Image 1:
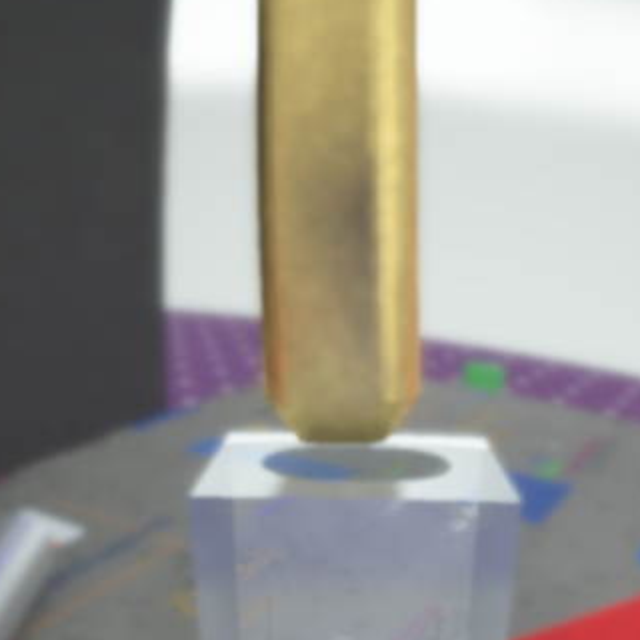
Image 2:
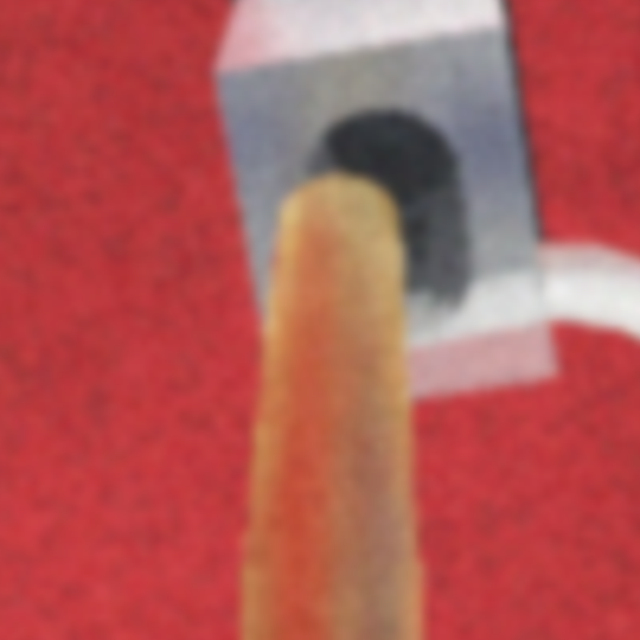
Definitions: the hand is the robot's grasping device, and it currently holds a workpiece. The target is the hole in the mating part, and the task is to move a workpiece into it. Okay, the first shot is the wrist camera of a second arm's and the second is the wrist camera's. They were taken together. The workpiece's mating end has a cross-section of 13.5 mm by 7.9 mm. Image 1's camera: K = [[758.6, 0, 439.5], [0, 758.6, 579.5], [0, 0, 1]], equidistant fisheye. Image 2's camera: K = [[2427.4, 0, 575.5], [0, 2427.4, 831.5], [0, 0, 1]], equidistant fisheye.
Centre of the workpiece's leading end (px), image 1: (343, 437)
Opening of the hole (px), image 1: (356, 462)
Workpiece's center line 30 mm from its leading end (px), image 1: (336, 91)
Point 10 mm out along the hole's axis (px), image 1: (360, 342)
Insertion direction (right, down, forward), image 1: [-0.06, 0.91, 0.42]
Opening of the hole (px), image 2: (388, 225)
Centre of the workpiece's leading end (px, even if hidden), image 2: (338, 256)
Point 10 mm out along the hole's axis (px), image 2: (389, 267)
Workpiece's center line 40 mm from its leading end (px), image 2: (332, 520)
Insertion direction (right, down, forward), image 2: [-0.07, -0.49, 0.87]
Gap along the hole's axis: 1 mm
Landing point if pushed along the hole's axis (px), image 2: (338, 251)
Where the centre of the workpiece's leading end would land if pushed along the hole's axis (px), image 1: (343, 450)
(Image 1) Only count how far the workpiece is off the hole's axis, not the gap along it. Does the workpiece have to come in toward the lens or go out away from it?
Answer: in
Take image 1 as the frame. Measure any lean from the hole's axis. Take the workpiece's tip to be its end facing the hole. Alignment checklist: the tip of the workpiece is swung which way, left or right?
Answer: right
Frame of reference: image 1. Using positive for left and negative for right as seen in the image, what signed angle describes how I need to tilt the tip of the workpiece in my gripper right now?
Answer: 3.4°
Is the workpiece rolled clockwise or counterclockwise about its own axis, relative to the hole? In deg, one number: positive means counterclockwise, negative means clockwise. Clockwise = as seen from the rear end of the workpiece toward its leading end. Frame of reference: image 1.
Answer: -11.2
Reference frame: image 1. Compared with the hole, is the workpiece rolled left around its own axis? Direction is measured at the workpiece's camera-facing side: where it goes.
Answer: Yes
